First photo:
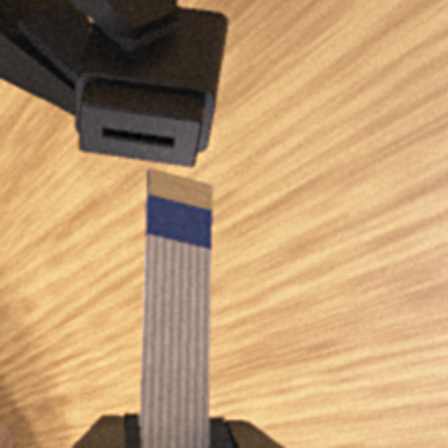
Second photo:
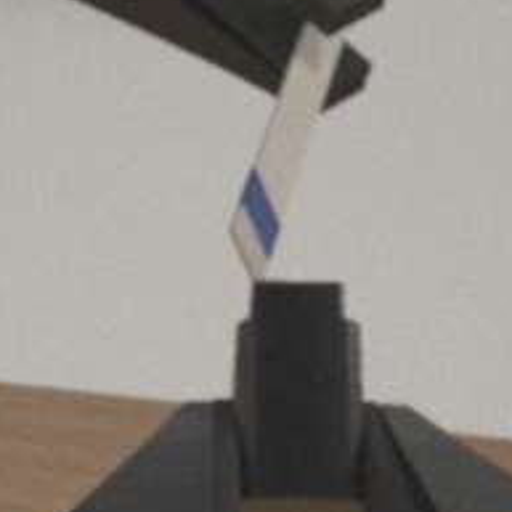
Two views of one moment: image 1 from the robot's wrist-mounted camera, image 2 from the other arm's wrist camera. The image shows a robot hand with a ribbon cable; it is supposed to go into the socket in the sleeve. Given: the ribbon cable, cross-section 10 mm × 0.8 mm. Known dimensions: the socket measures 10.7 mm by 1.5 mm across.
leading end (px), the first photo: (180, 177)
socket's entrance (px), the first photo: (138, 137)
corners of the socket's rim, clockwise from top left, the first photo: (103, 128), (173, 138), (172, 146), (103, 136)
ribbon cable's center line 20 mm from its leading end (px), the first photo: (177, 310)
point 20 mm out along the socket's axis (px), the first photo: (116, 234)
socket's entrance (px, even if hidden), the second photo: (291, 322)
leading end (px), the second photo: (244, 260)
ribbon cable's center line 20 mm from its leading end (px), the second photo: (286, 140)
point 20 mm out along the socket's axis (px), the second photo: (289, 167)
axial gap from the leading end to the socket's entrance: 12.1 mm
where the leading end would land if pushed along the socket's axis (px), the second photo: (244, 352)
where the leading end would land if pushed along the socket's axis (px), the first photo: (190, 119)
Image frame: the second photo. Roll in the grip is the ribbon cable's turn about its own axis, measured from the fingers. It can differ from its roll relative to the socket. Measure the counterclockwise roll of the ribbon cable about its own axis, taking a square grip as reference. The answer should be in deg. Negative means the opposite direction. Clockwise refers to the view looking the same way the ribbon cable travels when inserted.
-23
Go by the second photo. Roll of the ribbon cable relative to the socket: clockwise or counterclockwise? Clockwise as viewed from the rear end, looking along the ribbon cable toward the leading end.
clockwise
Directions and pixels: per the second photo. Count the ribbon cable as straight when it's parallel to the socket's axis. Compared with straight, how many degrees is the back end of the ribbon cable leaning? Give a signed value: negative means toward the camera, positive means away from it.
+9°
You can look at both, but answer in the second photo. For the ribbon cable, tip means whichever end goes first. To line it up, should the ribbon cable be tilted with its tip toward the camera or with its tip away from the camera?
Tilt it 9° with its tip away from the camera.
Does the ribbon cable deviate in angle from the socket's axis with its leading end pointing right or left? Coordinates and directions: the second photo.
left
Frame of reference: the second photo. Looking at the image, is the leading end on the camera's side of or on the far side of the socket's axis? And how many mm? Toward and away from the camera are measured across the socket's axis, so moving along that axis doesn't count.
7.2 mm to the far side
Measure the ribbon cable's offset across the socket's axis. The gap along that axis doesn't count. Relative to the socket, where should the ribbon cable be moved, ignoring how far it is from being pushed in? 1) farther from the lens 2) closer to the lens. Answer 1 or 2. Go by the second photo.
2
